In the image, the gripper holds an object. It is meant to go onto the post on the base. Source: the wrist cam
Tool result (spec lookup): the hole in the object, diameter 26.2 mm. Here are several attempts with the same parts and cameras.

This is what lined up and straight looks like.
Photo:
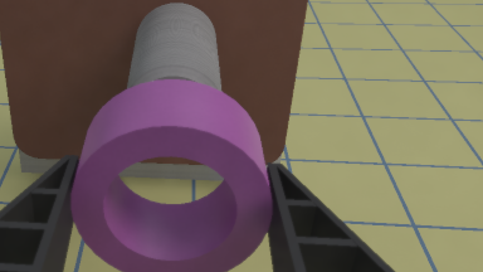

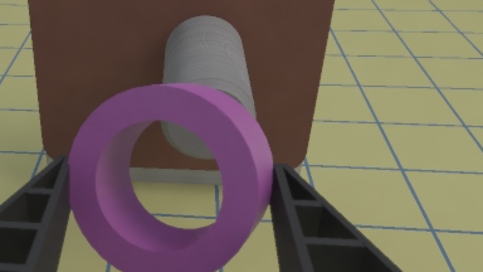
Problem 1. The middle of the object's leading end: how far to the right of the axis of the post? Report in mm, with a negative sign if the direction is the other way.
-6.1
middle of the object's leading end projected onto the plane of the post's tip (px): [184, 113]
